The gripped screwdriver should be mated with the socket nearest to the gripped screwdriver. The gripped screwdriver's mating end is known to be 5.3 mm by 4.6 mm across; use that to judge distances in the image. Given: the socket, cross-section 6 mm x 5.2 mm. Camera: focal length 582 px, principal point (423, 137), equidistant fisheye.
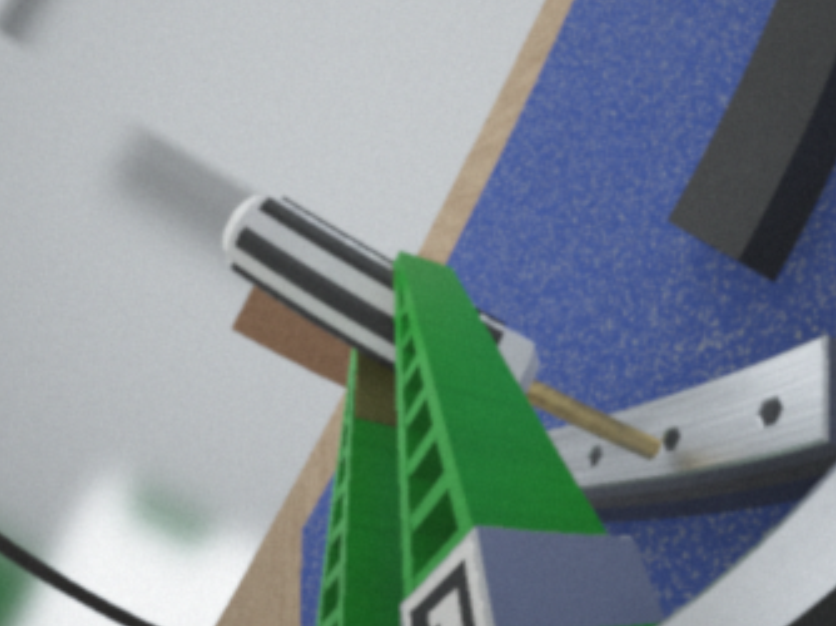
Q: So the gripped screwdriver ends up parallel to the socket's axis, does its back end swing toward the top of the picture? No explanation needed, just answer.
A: No
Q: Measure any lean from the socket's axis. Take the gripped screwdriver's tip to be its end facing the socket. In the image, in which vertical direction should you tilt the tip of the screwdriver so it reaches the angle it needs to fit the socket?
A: Up
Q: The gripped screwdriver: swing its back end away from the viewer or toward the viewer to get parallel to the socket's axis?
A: Toward
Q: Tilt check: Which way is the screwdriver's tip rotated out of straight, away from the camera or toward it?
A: The tip is rotated 15° toward the camera.
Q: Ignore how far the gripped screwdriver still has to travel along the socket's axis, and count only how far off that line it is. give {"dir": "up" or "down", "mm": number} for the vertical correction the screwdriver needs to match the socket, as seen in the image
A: {"dir": "up", "mm": 3.4}
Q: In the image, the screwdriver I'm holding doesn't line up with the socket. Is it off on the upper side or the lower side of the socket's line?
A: lower
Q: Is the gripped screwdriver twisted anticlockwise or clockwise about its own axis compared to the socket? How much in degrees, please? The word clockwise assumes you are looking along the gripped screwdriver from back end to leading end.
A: Unclear from this view: probably between 1° clockwise and 40° anticlockwise. A closer look or another angle would help.
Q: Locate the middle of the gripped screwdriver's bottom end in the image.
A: (655, 450)
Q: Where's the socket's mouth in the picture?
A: (670, 439)
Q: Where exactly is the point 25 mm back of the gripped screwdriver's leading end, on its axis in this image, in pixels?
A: (560, 405)
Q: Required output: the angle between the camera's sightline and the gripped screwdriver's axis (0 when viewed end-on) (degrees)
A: 66
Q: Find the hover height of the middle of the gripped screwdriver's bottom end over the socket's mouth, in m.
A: 0.0038
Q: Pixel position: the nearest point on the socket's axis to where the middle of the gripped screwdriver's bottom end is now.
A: (658, 435)
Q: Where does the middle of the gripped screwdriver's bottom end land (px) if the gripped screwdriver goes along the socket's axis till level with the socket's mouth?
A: (667, 454)
